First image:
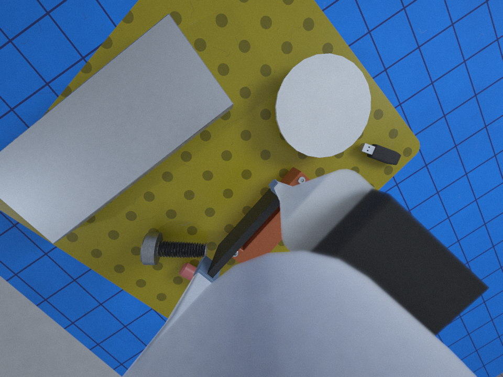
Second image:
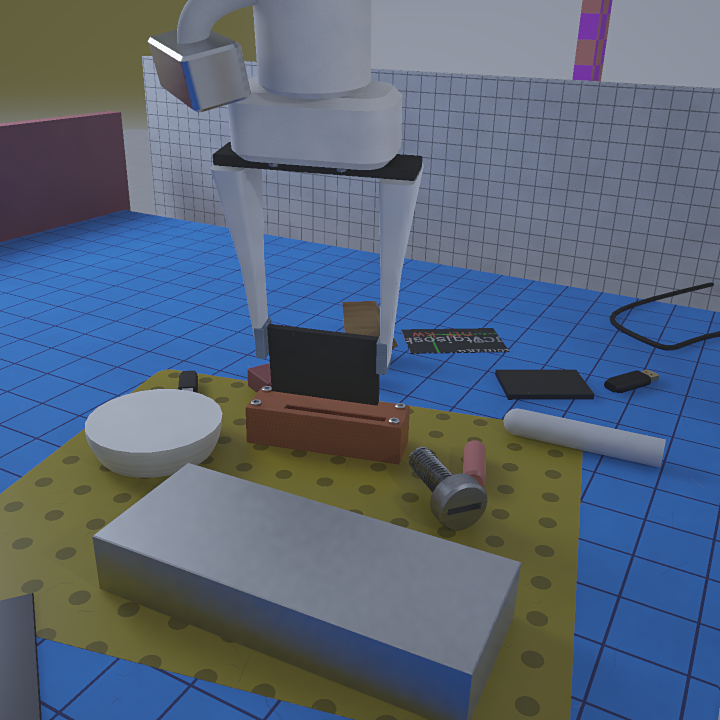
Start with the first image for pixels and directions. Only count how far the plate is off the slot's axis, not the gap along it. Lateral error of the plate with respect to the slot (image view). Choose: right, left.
Left

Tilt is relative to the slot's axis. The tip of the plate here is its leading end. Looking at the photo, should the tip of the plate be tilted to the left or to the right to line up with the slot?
To the left.

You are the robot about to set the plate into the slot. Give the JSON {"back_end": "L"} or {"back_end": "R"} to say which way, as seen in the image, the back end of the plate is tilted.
{"back_end": "L"}

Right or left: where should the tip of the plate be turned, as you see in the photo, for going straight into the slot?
left

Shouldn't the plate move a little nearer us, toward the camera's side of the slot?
No

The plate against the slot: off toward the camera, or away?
toward the camera

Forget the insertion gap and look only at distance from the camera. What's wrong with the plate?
Too close to the camera.

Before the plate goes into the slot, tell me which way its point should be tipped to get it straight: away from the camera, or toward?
Toward

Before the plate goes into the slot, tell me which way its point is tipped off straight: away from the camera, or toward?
Away
